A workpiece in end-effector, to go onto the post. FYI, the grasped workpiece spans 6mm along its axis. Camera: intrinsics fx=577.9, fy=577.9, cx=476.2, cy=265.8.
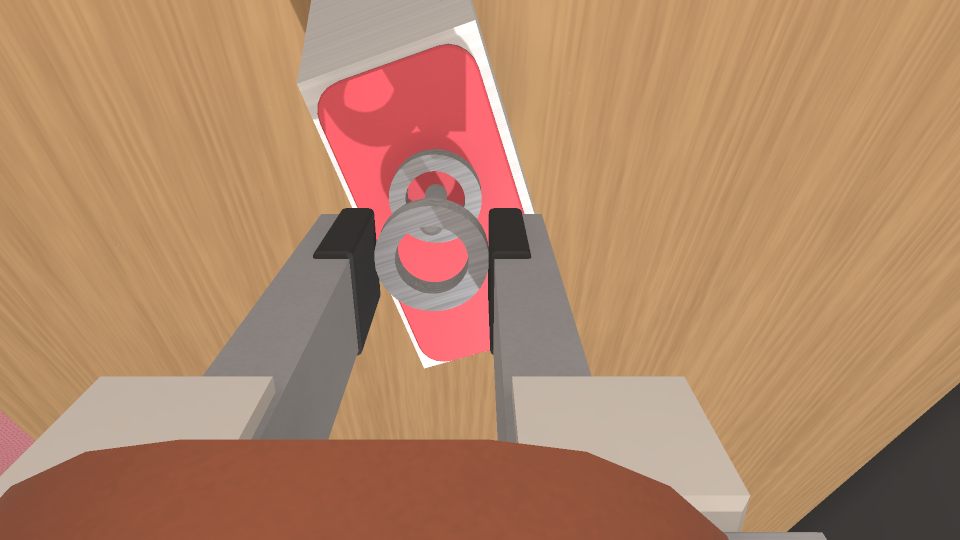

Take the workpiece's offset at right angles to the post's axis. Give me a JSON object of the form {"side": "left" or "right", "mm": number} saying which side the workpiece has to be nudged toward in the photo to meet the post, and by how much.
{"side": "left", "mm": 1.7}

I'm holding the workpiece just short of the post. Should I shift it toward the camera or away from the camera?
I should shift it toward the camera.

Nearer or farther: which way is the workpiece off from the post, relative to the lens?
Farther
